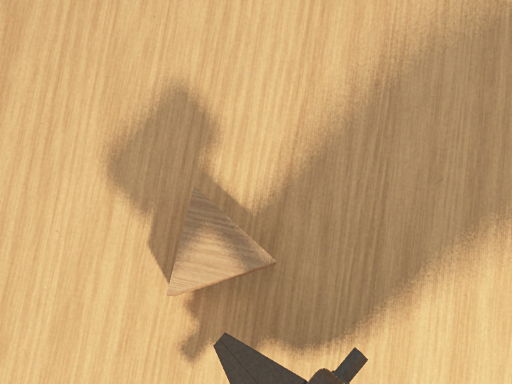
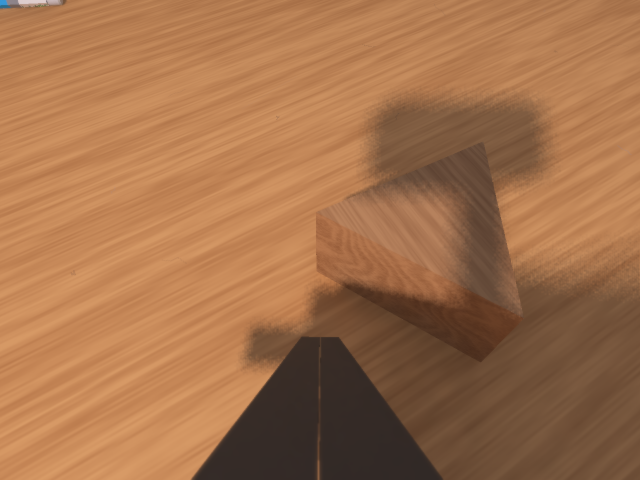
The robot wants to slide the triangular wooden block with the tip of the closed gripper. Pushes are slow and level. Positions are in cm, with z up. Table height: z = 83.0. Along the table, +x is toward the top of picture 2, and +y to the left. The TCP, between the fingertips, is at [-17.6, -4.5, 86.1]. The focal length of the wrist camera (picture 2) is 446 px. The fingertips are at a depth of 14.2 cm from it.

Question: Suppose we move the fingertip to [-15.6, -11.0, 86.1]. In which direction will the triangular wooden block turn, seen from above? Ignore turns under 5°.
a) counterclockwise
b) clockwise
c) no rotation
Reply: a

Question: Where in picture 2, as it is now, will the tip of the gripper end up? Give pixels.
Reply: [509, 299]

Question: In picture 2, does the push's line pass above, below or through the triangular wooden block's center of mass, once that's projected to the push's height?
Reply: Below it
